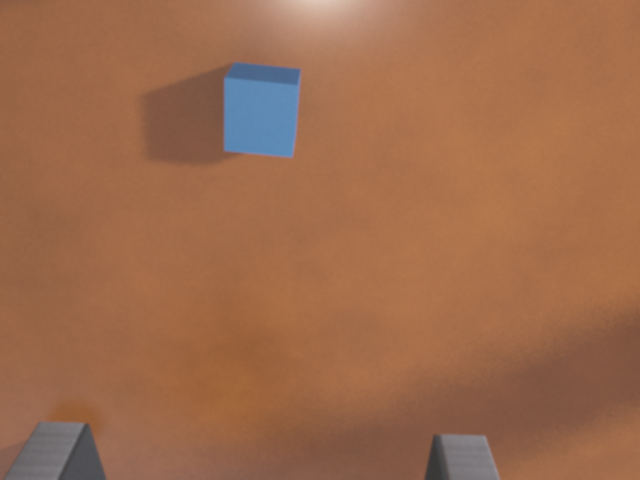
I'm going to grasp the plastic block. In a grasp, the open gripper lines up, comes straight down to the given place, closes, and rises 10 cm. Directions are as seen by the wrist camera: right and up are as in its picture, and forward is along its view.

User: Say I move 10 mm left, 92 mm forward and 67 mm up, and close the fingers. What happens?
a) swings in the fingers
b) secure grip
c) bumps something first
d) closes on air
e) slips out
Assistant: d
